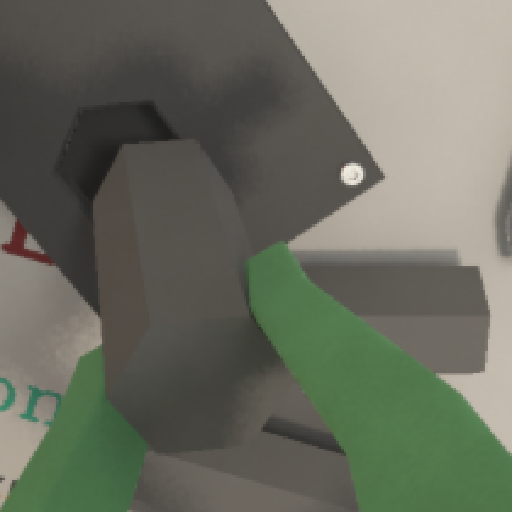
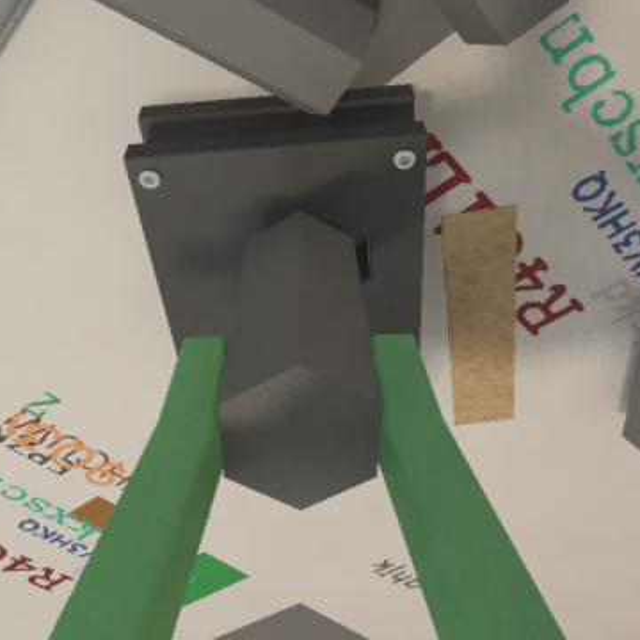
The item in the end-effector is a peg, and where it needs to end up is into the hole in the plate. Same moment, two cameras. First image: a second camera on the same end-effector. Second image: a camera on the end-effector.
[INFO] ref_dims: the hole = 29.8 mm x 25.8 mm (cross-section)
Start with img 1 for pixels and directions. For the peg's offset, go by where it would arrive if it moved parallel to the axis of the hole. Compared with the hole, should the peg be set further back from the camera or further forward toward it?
Further forward
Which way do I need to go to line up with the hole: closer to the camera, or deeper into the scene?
Closer to the camera.
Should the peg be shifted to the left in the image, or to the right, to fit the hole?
It should be shifted to the left.
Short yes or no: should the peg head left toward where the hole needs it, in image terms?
Yes
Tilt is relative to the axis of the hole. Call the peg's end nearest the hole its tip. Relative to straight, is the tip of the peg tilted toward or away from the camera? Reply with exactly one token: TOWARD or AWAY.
TOWARD
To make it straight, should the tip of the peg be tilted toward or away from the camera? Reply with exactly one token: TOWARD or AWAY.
AWAY
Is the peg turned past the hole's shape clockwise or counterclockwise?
clockwise
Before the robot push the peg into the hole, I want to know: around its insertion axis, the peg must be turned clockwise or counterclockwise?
Counterclockwise
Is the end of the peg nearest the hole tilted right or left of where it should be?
left
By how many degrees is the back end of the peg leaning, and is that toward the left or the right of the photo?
11°, toward the right.
